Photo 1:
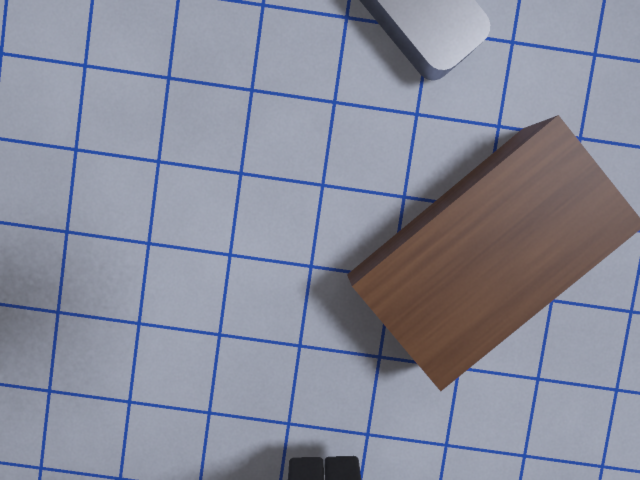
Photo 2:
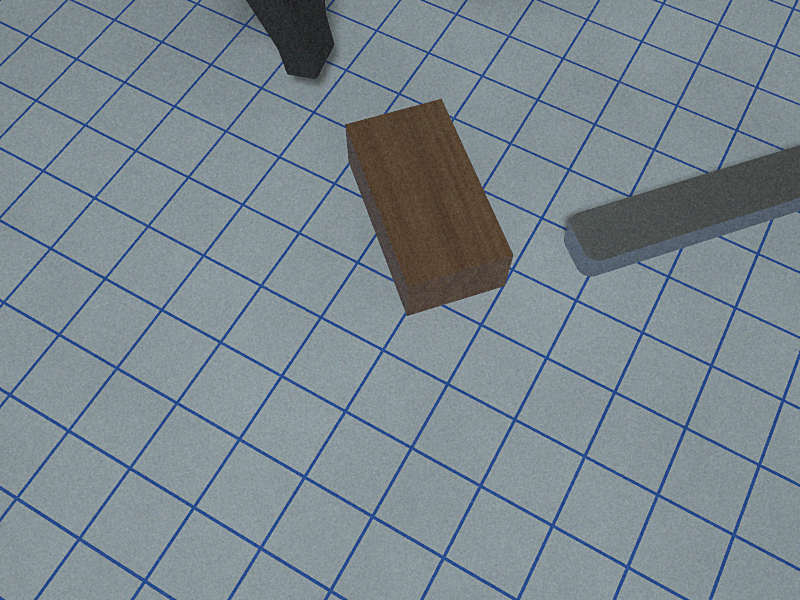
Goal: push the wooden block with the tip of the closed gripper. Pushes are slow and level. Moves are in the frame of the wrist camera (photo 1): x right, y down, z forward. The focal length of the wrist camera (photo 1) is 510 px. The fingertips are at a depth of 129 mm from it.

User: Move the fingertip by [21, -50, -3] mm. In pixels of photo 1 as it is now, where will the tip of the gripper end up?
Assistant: [409, 278]

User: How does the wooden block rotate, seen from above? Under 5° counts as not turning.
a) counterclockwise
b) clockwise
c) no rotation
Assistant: b

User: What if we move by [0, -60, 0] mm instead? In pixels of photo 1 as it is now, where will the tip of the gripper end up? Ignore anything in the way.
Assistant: [324, 240]
